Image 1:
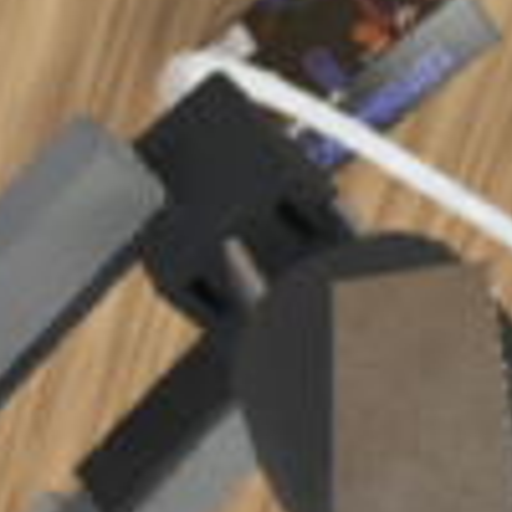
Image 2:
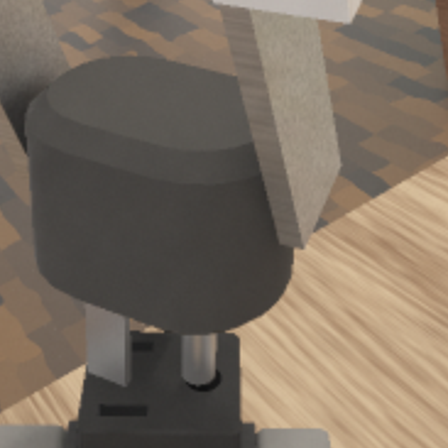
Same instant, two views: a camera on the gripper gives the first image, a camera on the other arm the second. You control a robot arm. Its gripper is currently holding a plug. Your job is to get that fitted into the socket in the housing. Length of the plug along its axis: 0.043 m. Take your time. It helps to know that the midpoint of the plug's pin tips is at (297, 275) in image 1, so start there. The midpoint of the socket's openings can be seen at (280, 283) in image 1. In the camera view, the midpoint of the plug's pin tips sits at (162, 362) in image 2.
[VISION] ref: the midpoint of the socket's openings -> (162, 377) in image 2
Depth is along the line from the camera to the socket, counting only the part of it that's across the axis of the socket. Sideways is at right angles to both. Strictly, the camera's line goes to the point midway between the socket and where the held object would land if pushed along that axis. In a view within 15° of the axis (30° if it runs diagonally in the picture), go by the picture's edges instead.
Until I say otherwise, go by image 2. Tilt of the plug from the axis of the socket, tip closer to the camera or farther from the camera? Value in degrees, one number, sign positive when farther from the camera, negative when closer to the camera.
-0.8
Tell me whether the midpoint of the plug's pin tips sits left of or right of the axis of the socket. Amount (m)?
right, 0.0001 m
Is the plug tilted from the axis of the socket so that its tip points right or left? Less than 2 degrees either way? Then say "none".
none
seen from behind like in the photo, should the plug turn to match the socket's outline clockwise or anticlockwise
anticlockwise
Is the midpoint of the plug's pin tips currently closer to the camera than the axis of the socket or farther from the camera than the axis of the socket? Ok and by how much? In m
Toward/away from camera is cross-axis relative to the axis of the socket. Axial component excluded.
farther, 0.0021 m
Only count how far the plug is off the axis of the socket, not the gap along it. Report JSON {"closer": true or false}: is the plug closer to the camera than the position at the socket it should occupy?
{"closer": false}
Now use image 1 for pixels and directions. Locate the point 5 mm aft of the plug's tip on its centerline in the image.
(314, 300)
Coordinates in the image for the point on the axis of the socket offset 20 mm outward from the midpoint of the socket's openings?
(348, 394)
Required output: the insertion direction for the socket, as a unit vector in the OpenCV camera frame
[-0.39, -0.42, 0.82]
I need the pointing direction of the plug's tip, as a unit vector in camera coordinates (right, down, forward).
[-0.41, -0.41, 0.81]
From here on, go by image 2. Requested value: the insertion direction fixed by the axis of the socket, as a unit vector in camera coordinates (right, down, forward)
[-0.02, 0.89, 0.45]
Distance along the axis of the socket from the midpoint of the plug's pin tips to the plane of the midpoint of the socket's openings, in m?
0.0009 m
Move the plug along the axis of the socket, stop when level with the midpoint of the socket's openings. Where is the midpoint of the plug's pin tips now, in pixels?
(162, 366)
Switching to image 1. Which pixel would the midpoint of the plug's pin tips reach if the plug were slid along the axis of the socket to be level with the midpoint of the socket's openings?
(294, 270)
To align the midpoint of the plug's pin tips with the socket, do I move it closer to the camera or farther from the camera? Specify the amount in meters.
farther, 0.0005 m
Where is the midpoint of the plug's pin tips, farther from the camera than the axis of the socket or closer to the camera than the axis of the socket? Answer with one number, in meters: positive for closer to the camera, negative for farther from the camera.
0.0005
